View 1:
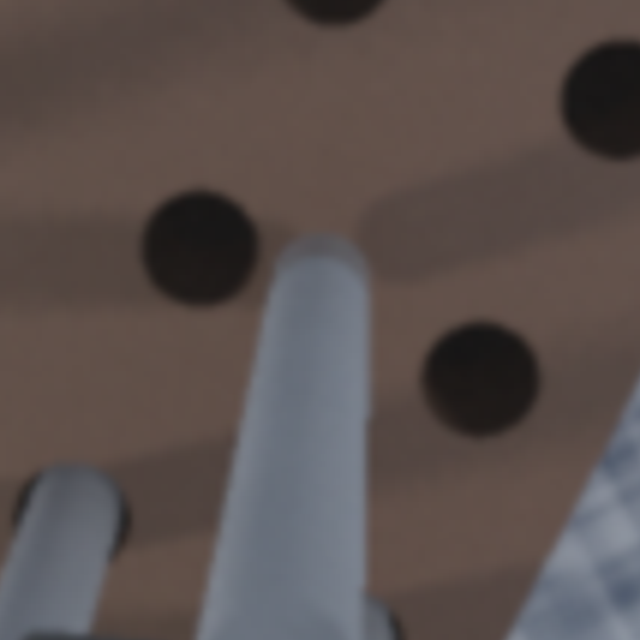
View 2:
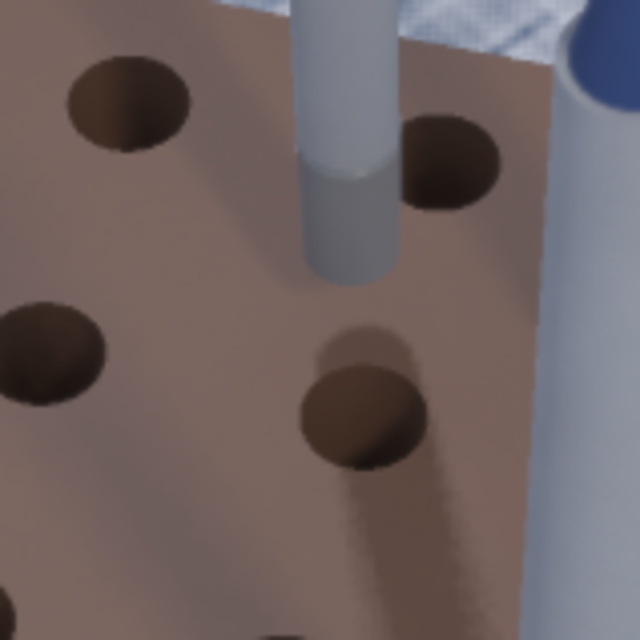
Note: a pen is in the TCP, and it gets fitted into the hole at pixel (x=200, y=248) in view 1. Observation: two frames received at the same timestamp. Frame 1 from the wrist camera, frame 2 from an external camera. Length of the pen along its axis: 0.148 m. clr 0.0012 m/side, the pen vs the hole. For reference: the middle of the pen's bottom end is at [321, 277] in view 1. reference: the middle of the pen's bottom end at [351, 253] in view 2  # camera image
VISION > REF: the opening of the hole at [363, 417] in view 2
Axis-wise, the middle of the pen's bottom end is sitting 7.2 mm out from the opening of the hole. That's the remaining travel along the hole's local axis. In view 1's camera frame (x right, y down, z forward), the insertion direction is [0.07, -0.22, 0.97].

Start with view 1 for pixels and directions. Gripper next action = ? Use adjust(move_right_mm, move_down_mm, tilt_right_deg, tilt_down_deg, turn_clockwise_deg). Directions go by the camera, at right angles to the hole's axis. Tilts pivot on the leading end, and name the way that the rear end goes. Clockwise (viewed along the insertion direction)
adjust(-10.2, -1.1, 1, 1, 0)
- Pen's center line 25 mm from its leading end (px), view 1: [315, 331]
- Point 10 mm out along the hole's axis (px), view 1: [194, 269]
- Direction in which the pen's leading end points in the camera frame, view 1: [0.09, -0.20, 0.98]
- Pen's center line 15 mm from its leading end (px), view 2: [347, 127]
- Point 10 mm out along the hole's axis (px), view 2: [363, 337]
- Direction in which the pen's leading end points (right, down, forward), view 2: [0.01, 0.43, 0.90]
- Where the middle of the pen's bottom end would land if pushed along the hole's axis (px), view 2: [352, 312]
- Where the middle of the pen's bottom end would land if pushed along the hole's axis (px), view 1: [321, 262]

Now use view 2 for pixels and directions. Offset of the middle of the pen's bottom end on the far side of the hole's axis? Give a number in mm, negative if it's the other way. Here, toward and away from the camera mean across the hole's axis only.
10.3

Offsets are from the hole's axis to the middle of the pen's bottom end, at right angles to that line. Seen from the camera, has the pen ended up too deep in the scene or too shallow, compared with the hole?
Too deep

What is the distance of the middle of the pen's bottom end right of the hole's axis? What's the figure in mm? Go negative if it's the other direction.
-0.9
